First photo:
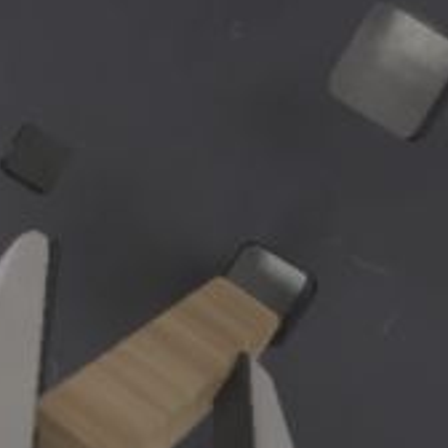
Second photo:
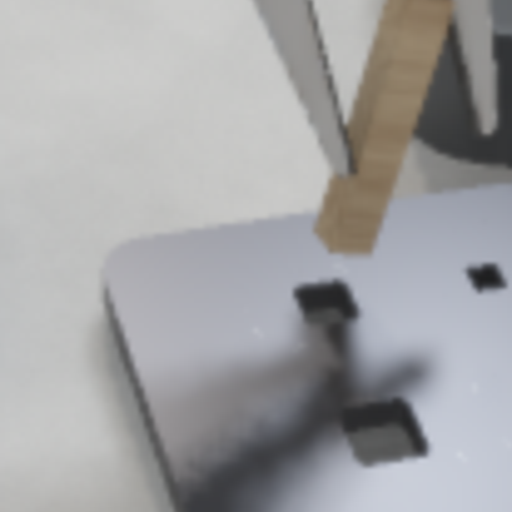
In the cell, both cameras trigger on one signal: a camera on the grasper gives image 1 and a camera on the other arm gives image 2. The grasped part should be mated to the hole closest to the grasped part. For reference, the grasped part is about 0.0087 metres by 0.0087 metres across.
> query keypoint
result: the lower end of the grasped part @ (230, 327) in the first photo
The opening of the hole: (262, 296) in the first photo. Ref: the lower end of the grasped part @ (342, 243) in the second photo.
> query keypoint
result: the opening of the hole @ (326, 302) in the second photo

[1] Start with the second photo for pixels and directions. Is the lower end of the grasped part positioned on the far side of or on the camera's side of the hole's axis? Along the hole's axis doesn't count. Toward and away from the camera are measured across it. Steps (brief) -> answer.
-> Tip at (342, 243), hole at (326, 302)
Gap along the axis ≈ 10.2 mm
Pushed straight in, it lands at (335, 285)
Its miss has a component of 18.2 px away from the camera
Scale that way ≈ 4.01 px/mm
Offset = 18.2 / 4.01 = 4.5 mm
Answer: far side
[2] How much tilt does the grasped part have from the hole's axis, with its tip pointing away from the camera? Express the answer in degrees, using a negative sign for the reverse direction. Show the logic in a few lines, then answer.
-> If it were straight, the grasped part would be seen about 47° from end-on
It's seen about 66° from end-on
Its tail end leans 66 - 47 = 19° away from the camera, so its tip points towards the camera
Answer: -19
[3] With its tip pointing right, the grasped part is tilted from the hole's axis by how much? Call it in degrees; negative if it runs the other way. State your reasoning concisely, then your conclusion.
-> Tip at (342, 243)
30 mm back along its center line: (392, 87)
If it were straight, that would be at (362, 111)
The difference has a component of 27.2 px right
At about 6.1 px/mm, that's 27.2 / 6.1 = 4.5 mm
Its tail end leans asin(4.5 / 30) = 9° that way, so its tip points left
Answer: -9
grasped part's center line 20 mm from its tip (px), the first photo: (170, 376)
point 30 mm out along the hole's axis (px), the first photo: (290, 348)
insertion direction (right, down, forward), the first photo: [-0.04, -0.07, 1.00]
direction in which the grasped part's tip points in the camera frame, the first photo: [0.32, -0.12, 0.94]
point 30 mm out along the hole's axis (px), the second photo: (345, 175)
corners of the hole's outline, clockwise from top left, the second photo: (293, 287), (343, 280), (360, 317), (309, 325)
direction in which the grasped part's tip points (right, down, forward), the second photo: [-0.22, 0.80, 0.56]
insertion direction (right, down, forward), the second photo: [-0.02, 0.61, 0.79]
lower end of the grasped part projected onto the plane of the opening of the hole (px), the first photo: (224, 310)
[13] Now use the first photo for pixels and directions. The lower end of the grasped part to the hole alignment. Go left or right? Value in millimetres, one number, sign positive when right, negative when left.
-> 4.4
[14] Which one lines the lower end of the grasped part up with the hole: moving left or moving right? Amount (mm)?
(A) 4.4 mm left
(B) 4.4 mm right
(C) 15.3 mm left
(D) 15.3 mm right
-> B
